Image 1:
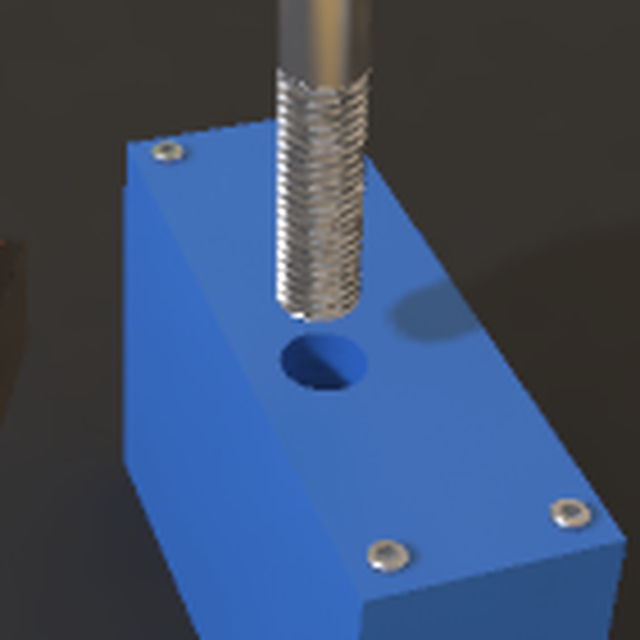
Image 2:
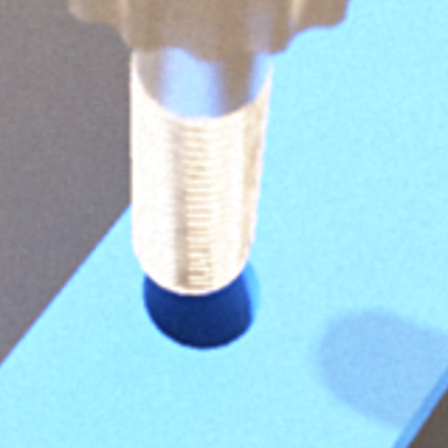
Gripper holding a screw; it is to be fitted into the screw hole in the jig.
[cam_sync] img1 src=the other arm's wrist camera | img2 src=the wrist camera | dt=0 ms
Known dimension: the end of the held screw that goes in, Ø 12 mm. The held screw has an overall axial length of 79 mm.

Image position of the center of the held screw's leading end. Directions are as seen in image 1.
[318, 295]
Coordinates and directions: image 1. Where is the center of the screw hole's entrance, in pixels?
[324, 361]
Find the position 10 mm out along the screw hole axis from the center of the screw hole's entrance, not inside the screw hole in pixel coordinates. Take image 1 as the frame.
[328, 307]
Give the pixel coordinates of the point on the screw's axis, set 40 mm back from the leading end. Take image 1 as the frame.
[324, 64]
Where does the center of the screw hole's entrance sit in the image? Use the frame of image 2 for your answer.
[201, 292]
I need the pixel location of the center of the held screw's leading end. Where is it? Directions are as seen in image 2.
[192, 240]
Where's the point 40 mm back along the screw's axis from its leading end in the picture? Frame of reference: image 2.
[202, 60]
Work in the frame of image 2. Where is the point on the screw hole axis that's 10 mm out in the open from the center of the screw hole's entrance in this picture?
[211, 257]
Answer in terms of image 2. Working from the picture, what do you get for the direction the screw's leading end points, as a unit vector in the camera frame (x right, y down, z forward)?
[0.00, 0.50, 0.87]
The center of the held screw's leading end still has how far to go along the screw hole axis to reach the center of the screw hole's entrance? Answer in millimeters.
13.3 mm
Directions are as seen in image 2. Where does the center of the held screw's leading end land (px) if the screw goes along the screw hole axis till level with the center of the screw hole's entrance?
[181, 288]
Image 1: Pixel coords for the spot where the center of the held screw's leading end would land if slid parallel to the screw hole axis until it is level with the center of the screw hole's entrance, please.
[313, 368]
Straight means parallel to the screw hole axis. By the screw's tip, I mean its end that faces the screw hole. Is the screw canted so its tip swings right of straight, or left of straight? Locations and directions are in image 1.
Right
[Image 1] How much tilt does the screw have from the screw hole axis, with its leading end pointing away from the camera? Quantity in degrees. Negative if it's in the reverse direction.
4
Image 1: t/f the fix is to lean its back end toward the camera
false
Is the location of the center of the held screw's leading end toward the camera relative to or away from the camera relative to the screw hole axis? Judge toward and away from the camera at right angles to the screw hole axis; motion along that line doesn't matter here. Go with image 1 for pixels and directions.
toward
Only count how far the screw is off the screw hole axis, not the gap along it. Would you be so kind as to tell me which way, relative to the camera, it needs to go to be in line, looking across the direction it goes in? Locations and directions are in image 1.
Away from the camera
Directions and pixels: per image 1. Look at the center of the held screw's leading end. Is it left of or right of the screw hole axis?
left
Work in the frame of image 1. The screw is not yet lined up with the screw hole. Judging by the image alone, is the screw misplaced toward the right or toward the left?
Toward the left
